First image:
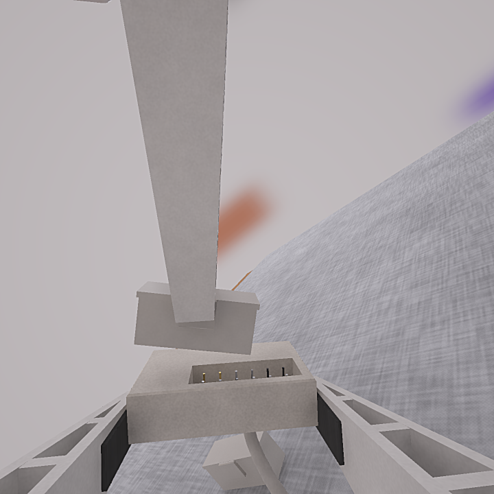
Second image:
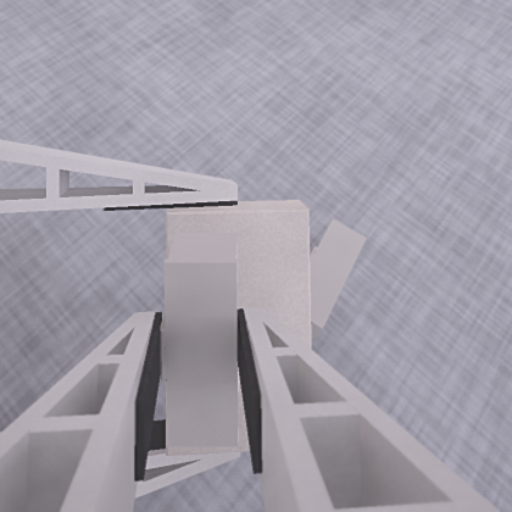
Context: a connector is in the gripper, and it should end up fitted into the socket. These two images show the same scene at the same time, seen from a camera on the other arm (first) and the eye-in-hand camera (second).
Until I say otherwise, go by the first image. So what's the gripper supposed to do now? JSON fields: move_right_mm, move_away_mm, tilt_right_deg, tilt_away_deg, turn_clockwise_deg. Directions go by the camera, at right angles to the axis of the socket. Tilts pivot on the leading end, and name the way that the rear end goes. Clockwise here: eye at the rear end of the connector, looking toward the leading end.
{"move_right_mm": 17.4, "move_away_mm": 0.0, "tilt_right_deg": -9, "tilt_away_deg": 4, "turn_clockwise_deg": 0}
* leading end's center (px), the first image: (195, 341)
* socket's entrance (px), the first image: (244, 370)
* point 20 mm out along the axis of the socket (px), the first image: (242, 316)
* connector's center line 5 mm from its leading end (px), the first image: (196, 328)
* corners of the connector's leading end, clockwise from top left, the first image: (144, 328), (246, 338), (250, 355), (133, 345)
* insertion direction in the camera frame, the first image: [0.04, 1.00, 0.03]
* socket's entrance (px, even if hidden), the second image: (209, 361)
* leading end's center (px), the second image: (207, 310)
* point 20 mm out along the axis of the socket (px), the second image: (209, 402)
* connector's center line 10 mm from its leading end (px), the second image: (204, 333)
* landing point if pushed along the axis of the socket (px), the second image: (207, 293)
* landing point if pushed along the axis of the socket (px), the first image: (196, 374)
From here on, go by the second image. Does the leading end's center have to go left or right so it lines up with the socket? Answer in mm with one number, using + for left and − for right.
-0.3
